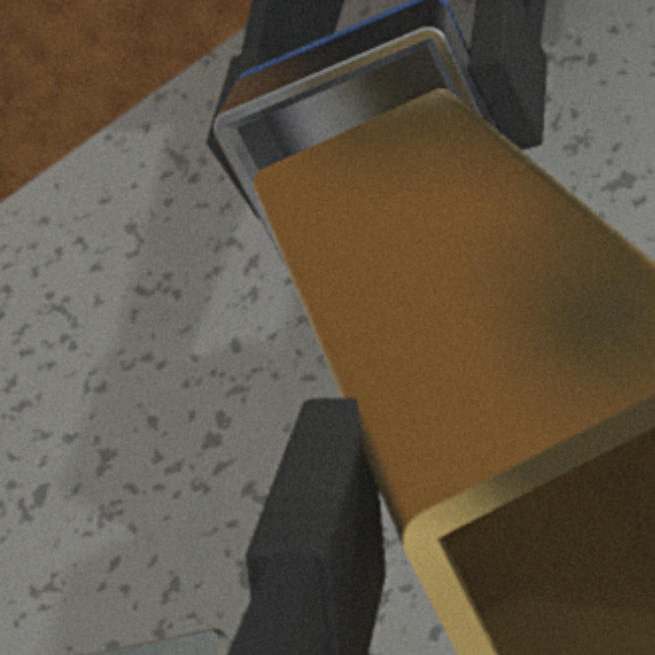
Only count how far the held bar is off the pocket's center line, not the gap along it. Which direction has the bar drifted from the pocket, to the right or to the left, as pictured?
It has drifted to the right.

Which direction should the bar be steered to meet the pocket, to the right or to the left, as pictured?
It should be steered to the left.

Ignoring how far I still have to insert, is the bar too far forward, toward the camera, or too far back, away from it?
It's too far forward.

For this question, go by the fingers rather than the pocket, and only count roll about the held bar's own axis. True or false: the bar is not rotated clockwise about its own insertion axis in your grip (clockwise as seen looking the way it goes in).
True

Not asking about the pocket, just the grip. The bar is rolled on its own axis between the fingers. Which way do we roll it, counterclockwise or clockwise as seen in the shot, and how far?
Clockwise, 21°

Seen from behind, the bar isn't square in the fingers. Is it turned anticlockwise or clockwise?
anticlockwise

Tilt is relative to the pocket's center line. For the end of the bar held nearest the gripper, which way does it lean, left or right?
right

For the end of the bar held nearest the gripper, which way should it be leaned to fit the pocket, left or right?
left

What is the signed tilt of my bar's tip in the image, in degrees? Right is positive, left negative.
-12°

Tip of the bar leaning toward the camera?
No

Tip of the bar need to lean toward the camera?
Yes

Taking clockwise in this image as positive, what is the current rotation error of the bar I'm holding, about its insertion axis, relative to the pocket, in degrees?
+2°
